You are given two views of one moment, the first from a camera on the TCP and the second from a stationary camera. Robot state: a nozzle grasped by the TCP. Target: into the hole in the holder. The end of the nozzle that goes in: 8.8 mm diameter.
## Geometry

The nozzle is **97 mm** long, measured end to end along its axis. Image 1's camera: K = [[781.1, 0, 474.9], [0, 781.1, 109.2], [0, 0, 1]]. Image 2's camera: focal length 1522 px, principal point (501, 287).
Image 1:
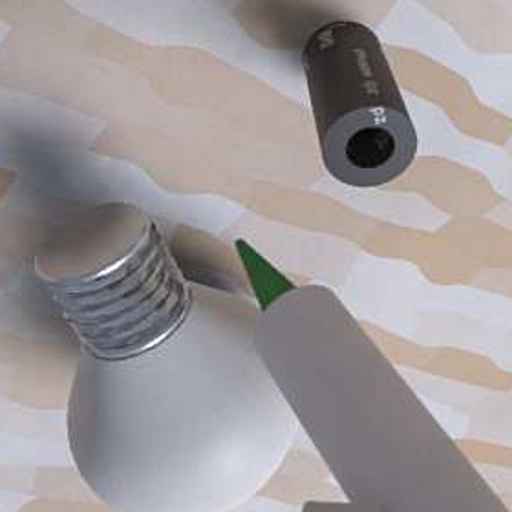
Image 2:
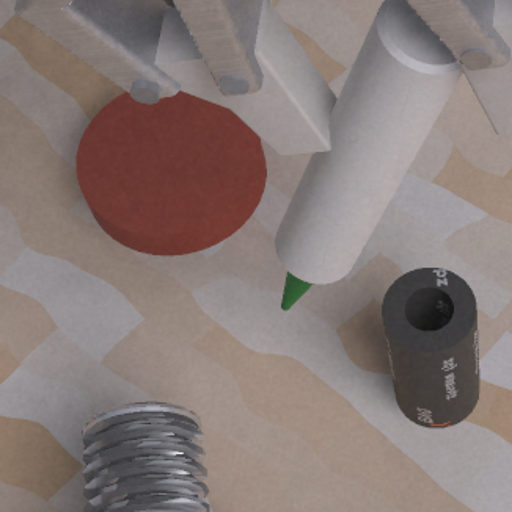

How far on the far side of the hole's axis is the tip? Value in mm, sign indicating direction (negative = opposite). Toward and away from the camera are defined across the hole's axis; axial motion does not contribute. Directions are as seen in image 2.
-1
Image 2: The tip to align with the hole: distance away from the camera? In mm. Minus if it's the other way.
1
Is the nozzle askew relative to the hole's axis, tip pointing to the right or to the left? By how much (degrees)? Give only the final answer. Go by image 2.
left, 20 degrees
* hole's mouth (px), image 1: (370, 147)
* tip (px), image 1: (239, 242)
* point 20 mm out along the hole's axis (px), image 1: (387, 205)
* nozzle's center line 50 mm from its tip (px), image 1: (366, 421)
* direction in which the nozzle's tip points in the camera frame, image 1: [-0.59, -0.41, 0.70]
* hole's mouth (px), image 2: (429, 309)
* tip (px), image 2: (285, 307)
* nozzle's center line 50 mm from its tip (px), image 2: (348, 183)
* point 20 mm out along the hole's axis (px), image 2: (424, 264)
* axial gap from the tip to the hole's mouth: 15 mm
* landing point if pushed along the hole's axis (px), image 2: (294, 337)
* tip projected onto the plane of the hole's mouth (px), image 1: (237, 197)
